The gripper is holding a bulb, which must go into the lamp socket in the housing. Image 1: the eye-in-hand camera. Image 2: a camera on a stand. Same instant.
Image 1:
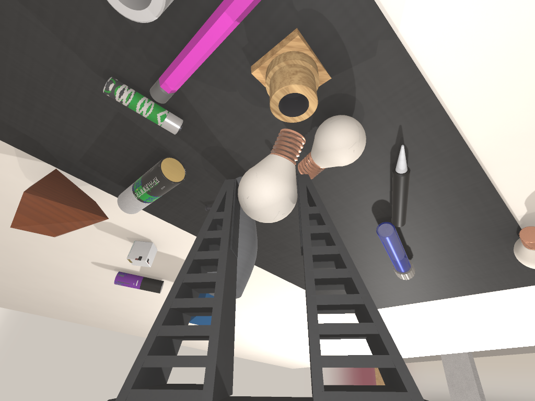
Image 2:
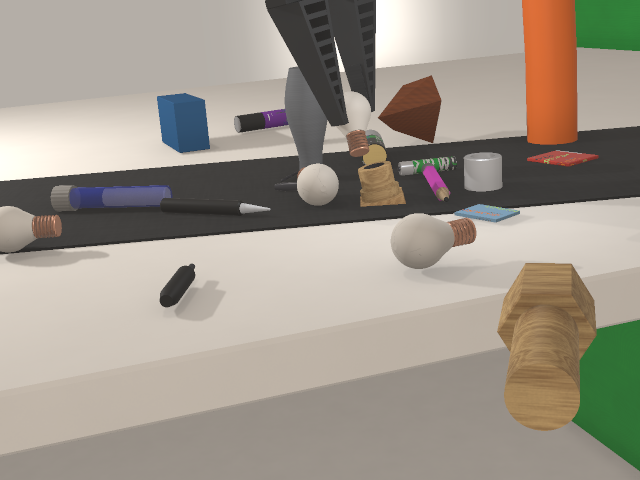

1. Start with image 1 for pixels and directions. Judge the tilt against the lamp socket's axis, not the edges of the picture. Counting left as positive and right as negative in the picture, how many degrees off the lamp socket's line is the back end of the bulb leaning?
26°

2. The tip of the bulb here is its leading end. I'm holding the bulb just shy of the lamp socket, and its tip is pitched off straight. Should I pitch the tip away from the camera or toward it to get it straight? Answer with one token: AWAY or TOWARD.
AWAY

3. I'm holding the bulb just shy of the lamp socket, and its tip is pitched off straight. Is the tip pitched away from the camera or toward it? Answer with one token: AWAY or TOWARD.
TOWARD

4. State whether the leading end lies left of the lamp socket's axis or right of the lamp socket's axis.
Left

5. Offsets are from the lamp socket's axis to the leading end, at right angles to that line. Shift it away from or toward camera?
Toward

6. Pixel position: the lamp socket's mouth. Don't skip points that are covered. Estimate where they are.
[293, 105]

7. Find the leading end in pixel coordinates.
[293, 135]

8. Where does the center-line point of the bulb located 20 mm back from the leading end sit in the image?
[277, 172]

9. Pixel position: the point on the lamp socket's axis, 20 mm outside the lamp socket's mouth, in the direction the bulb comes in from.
[295, 137]

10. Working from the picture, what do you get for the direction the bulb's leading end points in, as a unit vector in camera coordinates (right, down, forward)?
[0.40, -0.91, 0.10]

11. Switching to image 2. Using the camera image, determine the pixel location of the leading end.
[359, 152]

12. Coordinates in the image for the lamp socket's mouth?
[374, 165]

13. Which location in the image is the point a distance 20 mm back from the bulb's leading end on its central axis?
[353, 126]

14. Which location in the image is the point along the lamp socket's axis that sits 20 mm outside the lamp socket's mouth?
[367, 137]

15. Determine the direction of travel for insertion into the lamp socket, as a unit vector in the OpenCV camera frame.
[0.24, 0.93, 0.26]

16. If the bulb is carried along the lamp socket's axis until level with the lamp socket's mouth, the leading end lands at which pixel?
[363, 166]

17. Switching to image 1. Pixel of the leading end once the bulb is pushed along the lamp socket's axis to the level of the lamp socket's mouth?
[292, 120]
